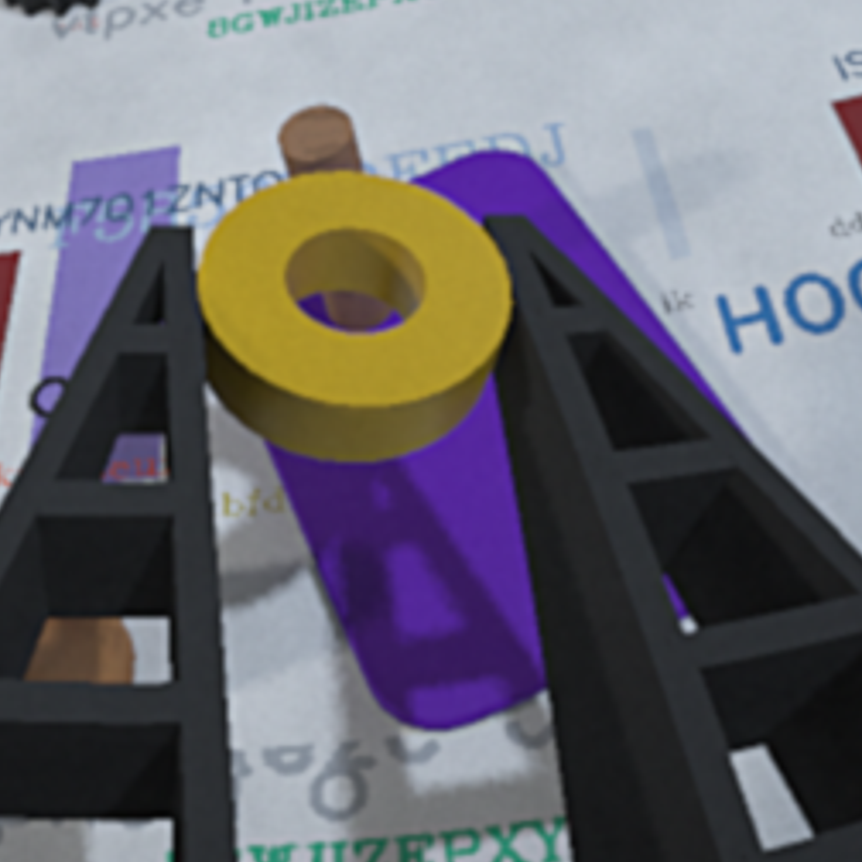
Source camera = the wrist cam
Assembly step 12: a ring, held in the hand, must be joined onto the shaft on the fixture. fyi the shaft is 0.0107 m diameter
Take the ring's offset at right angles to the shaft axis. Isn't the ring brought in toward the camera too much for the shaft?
Yes
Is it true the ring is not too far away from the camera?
Yes
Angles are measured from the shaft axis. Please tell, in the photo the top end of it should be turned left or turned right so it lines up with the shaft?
left
